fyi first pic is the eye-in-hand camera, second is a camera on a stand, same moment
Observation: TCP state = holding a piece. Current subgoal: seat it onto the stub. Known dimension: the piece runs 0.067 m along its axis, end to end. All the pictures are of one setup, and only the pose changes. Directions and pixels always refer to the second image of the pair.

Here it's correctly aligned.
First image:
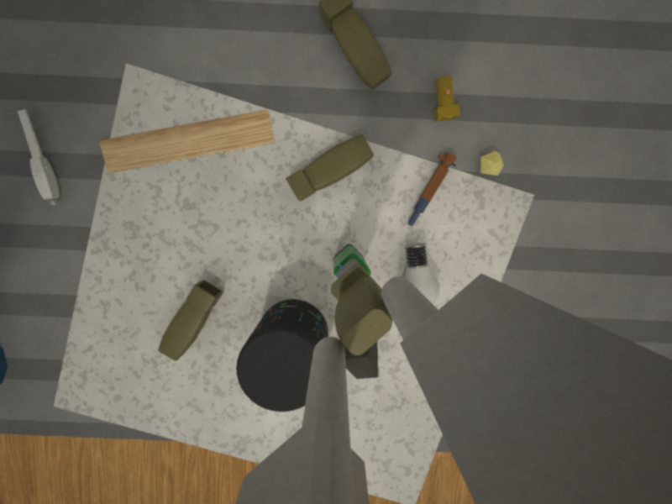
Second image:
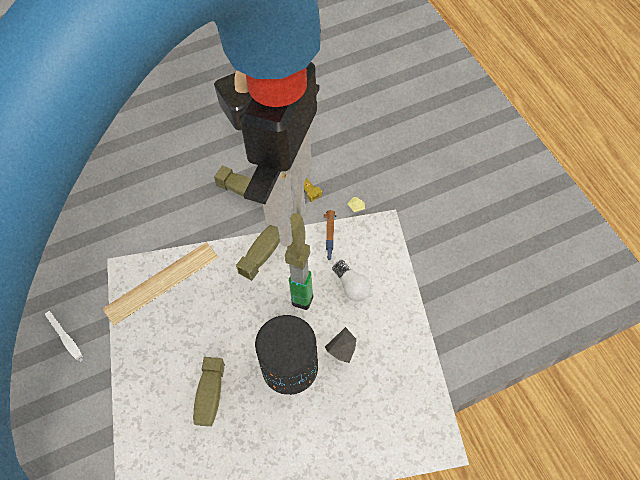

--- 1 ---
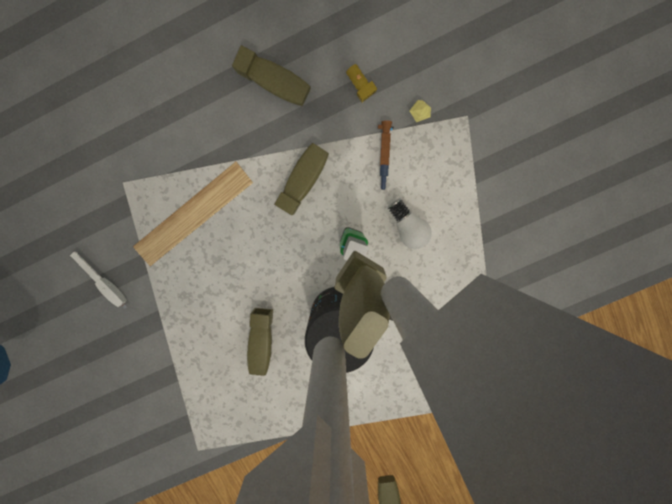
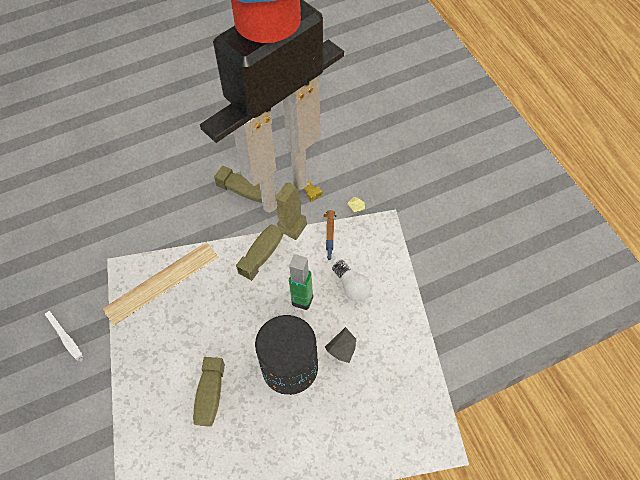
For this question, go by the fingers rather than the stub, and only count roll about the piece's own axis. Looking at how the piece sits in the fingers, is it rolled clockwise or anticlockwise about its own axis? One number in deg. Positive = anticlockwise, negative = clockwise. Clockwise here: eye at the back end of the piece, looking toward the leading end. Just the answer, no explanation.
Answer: 16
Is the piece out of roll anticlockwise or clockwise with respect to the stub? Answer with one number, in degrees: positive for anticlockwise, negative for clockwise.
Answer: -12
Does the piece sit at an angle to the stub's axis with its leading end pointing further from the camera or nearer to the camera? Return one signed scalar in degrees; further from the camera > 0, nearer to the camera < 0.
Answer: 6
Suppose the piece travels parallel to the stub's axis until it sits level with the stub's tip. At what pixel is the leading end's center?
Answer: [296, 262]

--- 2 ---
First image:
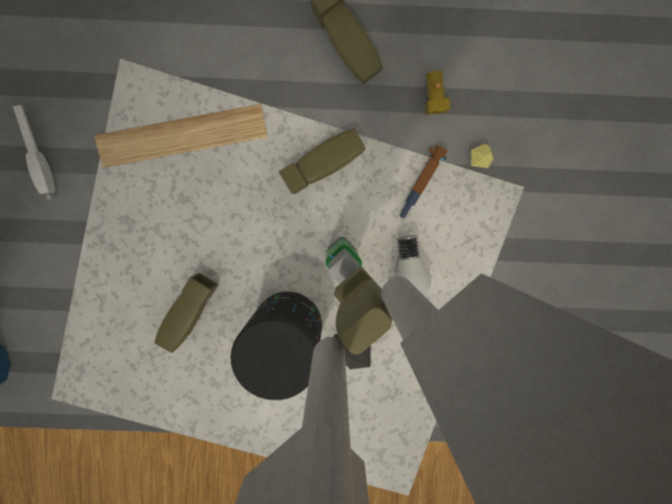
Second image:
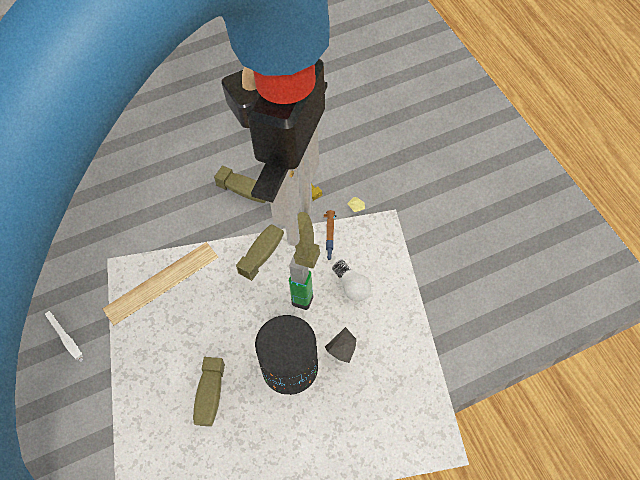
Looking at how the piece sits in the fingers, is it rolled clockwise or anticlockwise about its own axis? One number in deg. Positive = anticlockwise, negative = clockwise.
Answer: -1
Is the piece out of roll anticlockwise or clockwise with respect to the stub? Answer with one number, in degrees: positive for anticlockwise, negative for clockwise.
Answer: -1
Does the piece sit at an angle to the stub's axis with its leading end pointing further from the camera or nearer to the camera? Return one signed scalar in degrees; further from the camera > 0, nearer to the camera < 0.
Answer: -1
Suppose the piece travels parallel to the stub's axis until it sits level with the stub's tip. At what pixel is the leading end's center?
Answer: [308, 264]

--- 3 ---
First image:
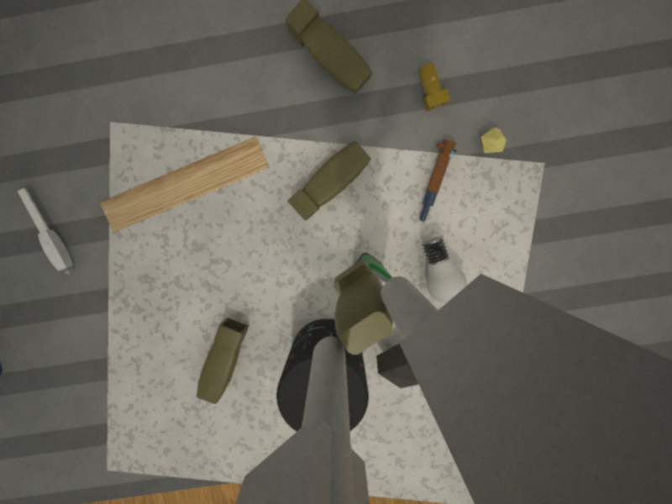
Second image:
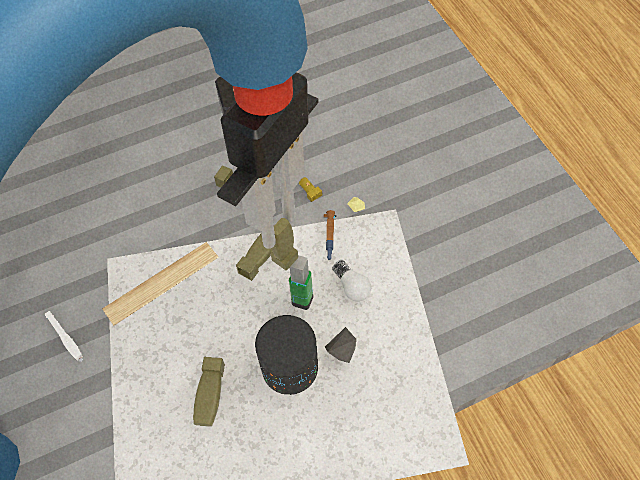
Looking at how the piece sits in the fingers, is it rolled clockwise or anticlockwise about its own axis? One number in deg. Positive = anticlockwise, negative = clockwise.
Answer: -7
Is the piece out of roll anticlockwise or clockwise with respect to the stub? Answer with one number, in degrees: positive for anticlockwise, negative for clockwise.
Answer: -19
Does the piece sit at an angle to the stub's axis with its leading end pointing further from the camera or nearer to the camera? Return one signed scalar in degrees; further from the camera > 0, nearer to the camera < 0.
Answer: 3
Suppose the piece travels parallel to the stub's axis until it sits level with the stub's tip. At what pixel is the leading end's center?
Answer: [285, 258]

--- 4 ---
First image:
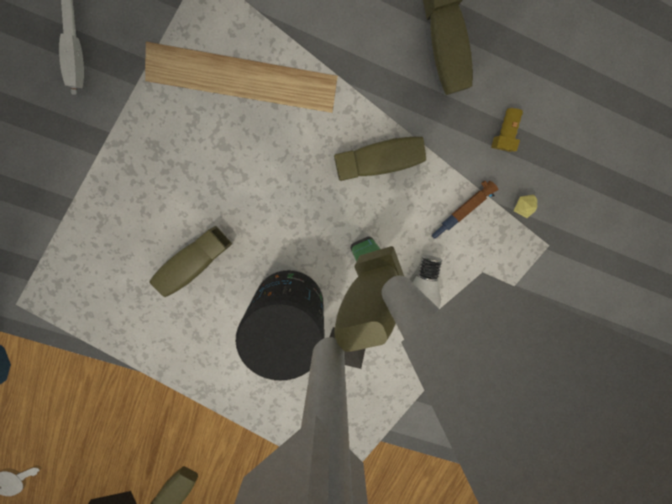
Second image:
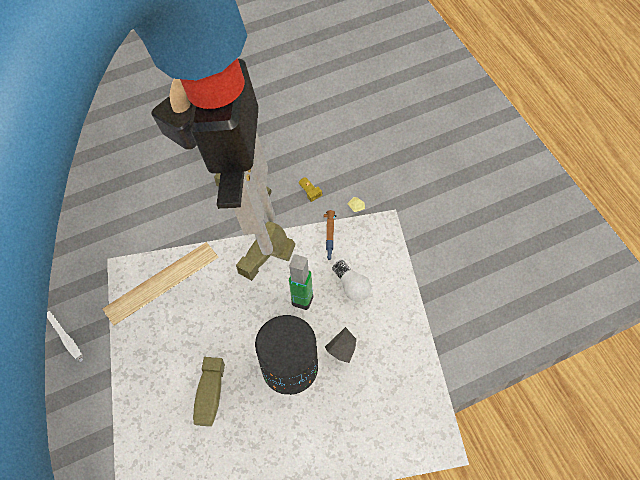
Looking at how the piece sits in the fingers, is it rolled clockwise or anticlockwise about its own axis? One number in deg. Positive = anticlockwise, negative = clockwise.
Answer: -22
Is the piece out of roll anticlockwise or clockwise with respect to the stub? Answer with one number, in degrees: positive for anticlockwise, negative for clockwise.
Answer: -3
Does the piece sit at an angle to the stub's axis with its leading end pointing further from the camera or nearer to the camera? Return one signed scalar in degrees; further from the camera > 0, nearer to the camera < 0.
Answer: 15
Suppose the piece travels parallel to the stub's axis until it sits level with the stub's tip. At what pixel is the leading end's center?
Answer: [284, 255]
